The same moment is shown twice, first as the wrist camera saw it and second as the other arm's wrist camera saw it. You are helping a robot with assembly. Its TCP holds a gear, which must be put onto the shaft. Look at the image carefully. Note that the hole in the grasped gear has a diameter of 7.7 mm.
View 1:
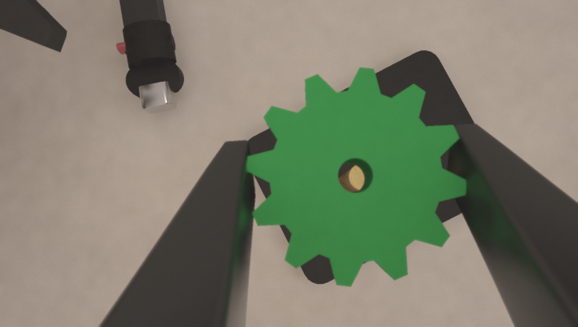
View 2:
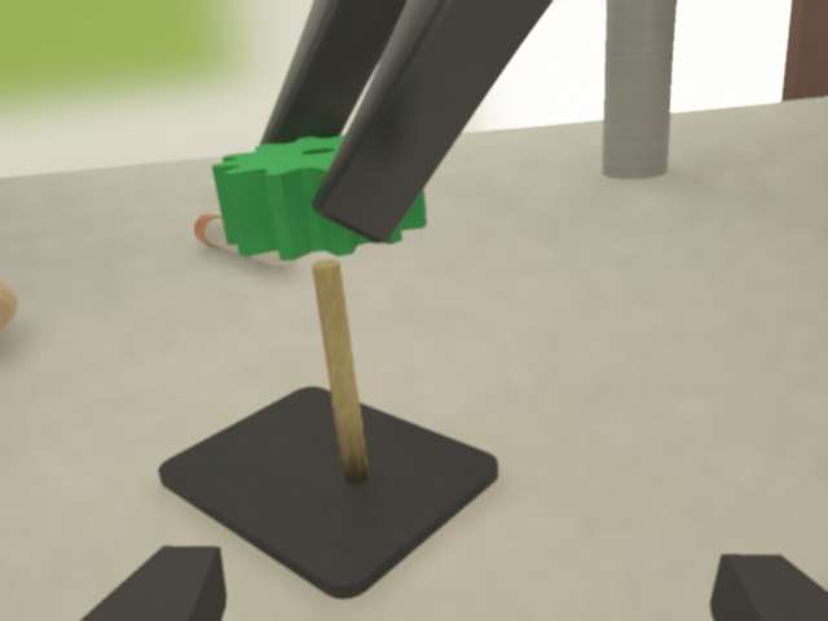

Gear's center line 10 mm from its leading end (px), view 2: [322, 186]
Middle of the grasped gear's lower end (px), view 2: [328, 227]
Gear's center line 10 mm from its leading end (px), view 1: [352, 177]
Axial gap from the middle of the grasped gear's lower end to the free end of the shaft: 10.2 mm
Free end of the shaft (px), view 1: [362, 176]
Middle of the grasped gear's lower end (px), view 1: [349, 178]
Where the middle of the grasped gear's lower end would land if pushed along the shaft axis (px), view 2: [334, 267]
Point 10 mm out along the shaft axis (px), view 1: [366, 175]
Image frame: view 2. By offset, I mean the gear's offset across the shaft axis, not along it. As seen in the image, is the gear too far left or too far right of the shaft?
Too far right
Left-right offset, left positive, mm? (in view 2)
-1.9 mm
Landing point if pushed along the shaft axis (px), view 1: [346, 180]
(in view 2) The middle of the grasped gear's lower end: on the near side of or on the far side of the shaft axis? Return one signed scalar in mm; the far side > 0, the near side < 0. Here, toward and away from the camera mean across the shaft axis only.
-4.0
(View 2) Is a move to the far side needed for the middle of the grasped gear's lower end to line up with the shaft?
Yes
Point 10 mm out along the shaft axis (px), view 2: [320, 225]
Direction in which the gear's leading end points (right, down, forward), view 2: [0.09, 0.92, 0.38]
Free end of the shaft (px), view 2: [325, 263]
